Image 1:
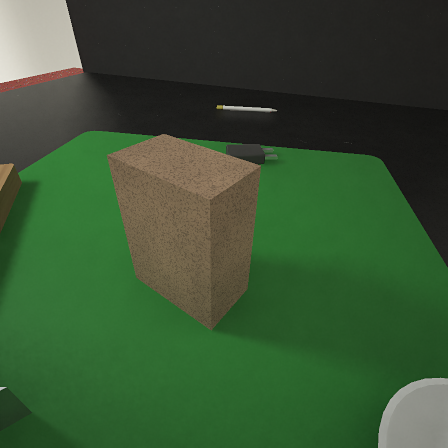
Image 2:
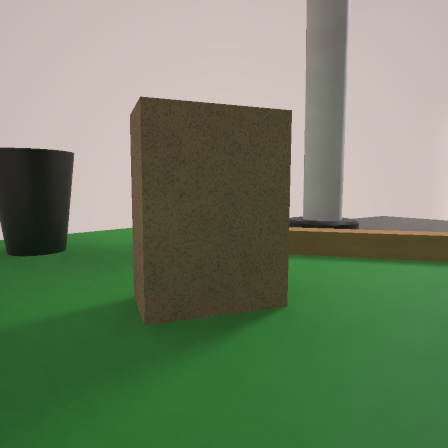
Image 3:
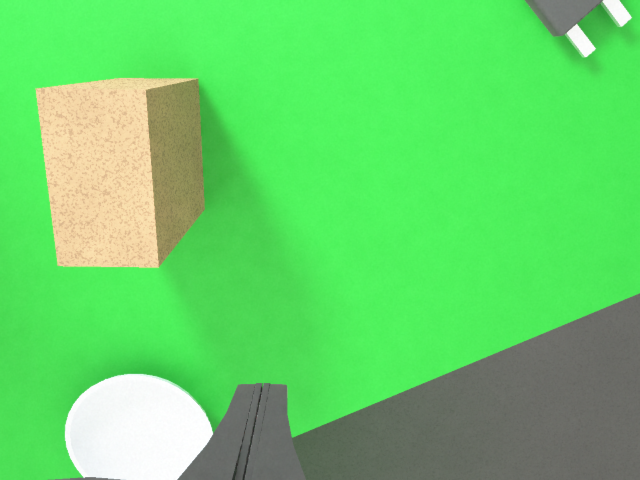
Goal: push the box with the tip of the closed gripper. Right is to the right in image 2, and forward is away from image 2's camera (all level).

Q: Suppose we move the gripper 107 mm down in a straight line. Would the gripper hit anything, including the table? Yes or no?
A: No
